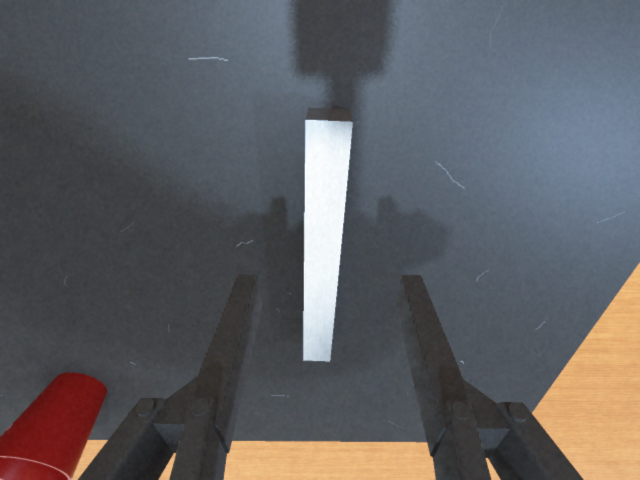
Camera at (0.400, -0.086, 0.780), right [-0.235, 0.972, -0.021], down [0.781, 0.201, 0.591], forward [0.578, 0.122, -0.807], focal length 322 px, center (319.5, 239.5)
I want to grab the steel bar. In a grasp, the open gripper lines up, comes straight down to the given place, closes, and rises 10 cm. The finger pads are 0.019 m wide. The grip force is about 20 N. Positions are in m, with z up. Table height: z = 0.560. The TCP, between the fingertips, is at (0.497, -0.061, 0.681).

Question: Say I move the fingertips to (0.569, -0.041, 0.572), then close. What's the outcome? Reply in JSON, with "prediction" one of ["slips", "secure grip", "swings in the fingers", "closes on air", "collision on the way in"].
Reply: {"prediction": "secure grip"}

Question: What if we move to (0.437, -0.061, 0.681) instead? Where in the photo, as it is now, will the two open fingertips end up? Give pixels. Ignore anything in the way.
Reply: (283, 163) and (468, 162)

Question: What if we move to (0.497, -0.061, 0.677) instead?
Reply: (261, 284) and (396, 284)
